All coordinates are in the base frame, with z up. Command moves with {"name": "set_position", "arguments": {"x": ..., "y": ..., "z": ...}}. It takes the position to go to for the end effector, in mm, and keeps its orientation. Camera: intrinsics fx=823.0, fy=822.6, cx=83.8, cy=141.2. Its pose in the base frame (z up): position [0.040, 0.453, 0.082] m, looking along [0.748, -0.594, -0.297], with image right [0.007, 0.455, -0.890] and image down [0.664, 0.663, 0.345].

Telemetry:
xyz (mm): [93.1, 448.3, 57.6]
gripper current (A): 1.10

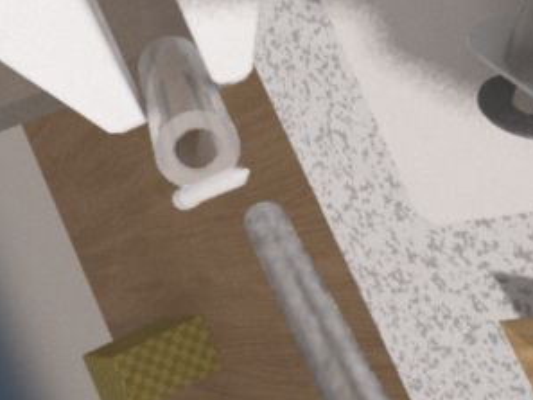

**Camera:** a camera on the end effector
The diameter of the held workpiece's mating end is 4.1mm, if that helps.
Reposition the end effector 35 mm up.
{"name": "set_position", "arguments": {"x": 93.1, "y": 448.3, "z": 92.6}}

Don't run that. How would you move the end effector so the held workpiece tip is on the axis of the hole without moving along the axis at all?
{"name": "set_position", "arguments": {"x": 89.1, "y": 443.9, "z": 61.9}}
